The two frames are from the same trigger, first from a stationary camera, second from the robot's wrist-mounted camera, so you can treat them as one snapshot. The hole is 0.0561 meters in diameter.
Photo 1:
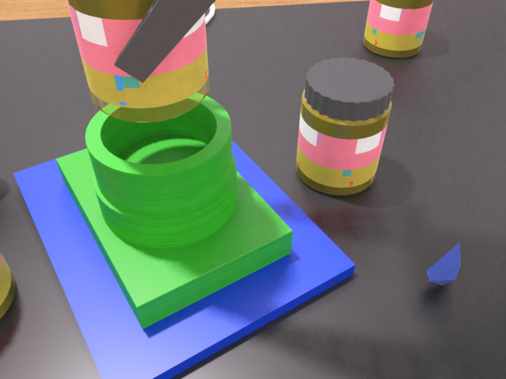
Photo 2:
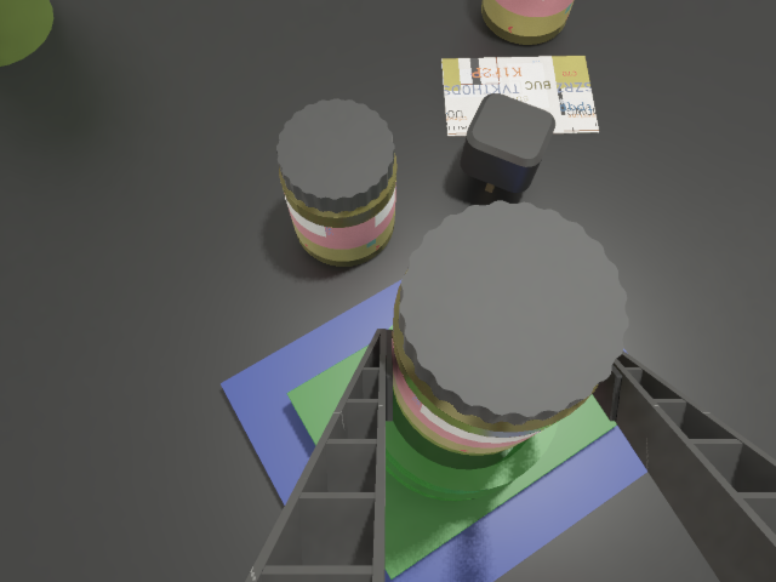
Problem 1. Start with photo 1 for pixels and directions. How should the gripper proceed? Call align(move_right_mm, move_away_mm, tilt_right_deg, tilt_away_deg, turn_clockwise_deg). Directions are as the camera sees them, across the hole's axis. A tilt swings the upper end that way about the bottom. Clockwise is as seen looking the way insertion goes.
align(1.0, -0.2, 0, 0, 0)
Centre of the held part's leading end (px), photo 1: (151, 91)
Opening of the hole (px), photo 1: (159, 127)
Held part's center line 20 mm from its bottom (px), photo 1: (145, 51)
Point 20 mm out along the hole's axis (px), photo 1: (154, 91)
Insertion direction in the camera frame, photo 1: [-0.01, 0.73, 0.69]
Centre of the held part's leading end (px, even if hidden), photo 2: (471, 372)
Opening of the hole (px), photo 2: (464, 388)
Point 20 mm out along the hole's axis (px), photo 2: (471, 376)
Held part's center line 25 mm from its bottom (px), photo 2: (483, 353)
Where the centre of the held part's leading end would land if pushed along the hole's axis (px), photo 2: (463, 385)
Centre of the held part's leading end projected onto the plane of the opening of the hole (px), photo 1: (157, 127)
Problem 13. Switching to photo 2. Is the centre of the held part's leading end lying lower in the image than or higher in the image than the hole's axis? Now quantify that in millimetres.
1.0 mm higher
